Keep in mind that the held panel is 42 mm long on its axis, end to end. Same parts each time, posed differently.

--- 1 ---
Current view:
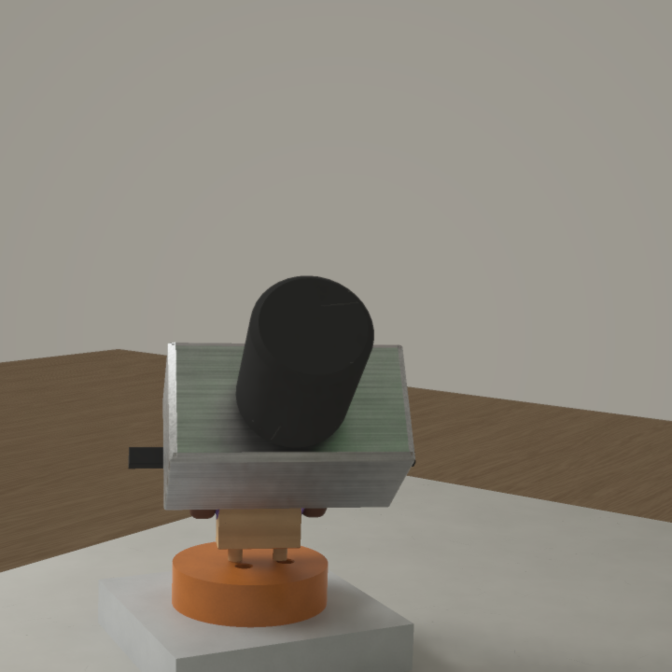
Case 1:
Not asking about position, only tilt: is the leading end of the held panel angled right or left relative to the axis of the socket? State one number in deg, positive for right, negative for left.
0
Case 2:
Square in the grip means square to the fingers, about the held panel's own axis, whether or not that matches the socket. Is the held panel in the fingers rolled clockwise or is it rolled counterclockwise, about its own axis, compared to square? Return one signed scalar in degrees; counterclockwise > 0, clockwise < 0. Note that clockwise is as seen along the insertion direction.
0
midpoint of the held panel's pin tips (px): (257, 560)
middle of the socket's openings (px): (265, 563)
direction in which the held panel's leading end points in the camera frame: [-0.03, 0.99, 0.11]

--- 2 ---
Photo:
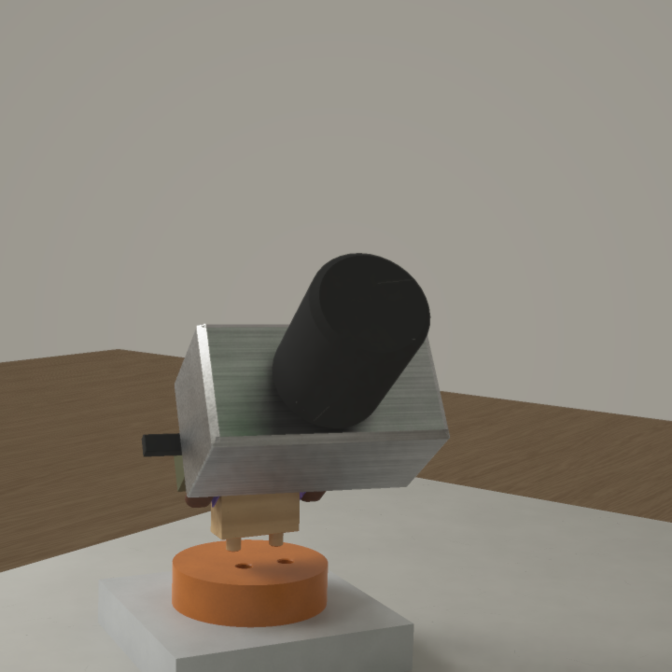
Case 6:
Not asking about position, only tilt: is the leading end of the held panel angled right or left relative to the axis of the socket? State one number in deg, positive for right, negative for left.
+1
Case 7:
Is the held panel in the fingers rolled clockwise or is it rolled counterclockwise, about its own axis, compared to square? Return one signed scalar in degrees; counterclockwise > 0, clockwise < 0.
+7
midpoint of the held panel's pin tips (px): (254, 547)
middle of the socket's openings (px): (265, 563)
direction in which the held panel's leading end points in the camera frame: [-0.02, 0.99, 0.12]

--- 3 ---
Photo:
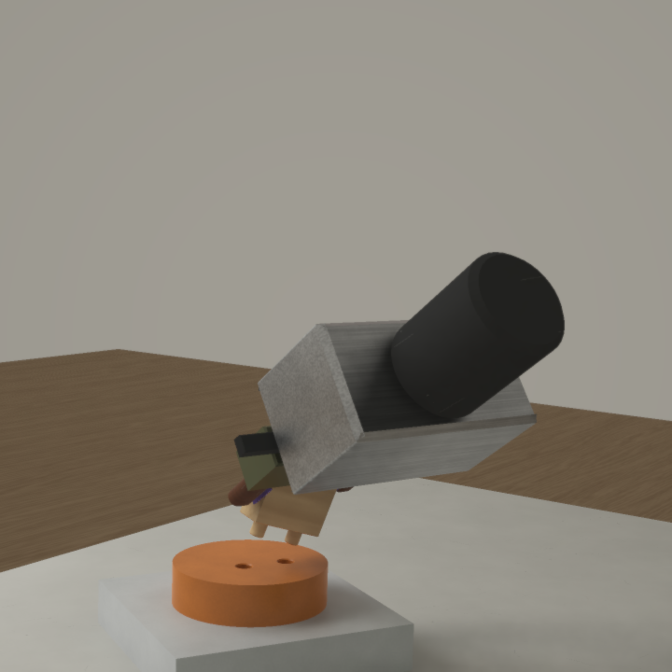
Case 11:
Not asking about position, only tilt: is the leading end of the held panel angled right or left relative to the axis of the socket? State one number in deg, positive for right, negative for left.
-20
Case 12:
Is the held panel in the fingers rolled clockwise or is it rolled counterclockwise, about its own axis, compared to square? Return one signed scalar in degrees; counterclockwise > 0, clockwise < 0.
0
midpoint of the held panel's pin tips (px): (273, 539)
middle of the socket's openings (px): (265, 563)
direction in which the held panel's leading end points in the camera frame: [-0.36, 0.93, 0.02]

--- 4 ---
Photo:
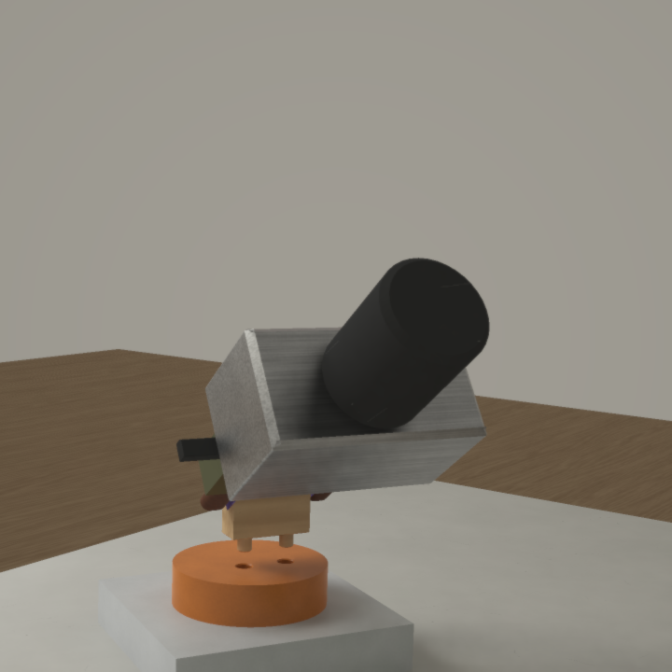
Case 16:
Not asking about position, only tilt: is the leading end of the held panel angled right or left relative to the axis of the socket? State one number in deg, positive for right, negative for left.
0
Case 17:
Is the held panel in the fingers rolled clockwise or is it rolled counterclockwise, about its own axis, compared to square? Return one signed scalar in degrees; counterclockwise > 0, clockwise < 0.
0
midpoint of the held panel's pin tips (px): (265, 548)
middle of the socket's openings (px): (265, 563)
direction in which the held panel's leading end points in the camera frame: [-0.03, 0.99, 0.11]

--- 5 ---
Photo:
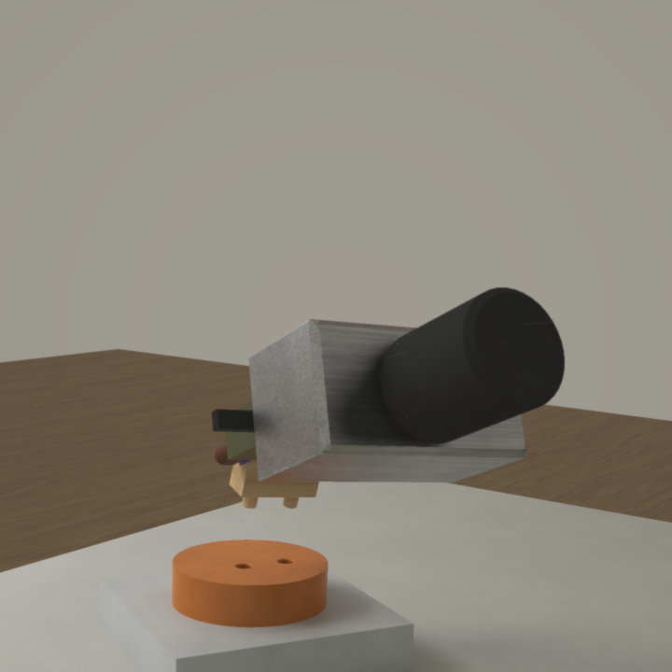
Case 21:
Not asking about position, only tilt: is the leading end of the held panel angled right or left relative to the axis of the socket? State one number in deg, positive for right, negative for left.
-10
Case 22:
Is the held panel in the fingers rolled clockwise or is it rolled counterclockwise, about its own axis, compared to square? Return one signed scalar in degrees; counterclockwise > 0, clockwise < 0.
0
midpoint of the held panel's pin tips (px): (269, 506)
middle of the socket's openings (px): (265, 563)
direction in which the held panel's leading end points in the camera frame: [-0.21, 0.95, 0.24]

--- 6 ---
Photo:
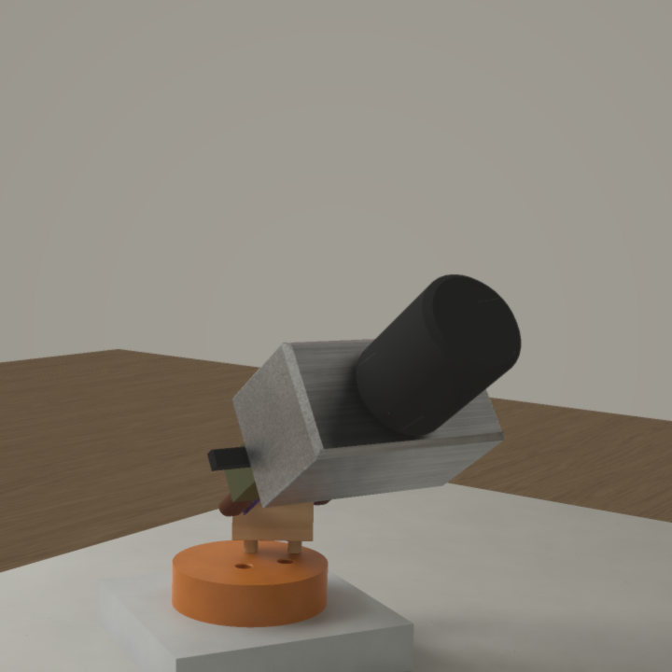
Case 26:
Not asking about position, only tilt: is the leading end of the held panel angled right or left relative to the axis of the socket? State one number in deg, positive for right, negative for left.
+1
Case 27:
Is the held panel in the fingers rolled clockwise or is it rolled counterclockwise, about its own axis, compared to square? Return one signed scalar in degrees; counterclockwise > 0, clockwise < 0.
-32
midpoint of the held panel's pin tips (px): (272, 552)
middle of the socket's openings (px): (265, 563)
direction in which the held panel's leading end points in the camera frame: [-0.02, 0.99, 0.10]

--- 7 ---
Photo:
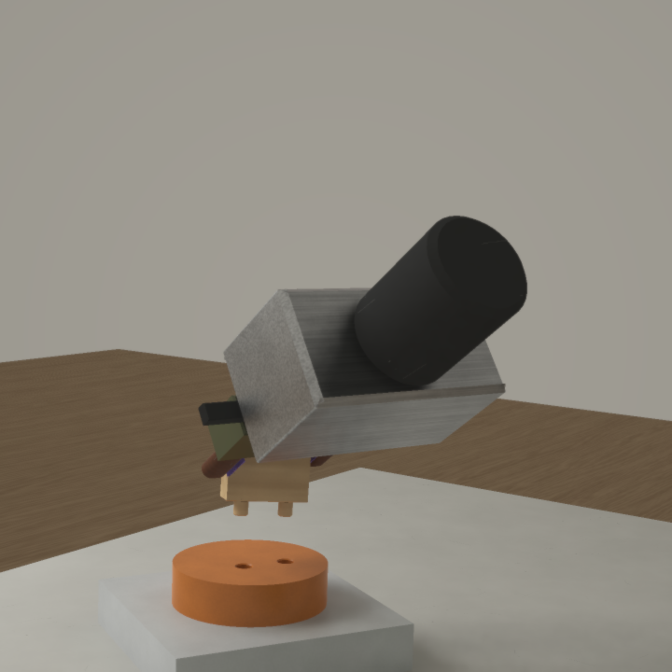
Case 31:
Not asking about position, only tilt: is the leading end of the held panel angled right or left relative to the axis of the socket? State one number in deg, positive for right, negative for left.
-2
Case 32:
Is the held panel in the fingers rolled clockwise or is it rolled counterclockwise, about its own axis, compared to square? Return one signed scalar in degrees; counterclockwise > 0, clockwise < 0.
-18
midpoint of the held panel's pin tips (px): (262, 515)
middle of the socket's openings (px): (265, 563)
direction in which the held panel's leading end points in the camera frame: [-0.07, 1.00, 0.00]

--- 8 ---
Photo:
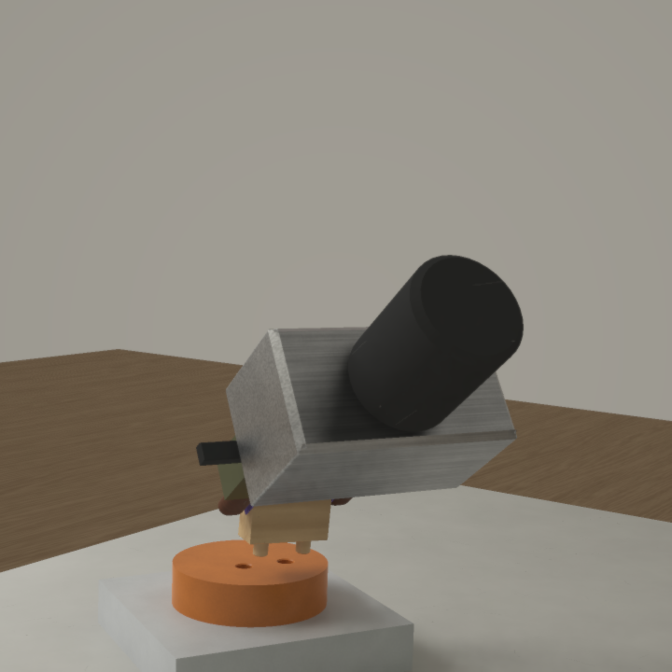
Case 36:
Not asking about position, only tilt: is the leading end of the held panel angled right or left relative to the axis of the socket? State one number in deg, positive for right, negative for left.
-4
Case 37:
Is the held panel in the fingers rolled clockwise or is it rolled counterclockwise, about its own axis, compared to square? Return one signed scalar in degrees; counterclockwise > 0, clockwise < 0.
0
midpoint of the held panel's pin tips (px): (281, 553)
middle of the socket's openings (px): (265, 563)
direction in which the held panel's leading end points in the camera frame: [-0.09, 0.99, 0.13]
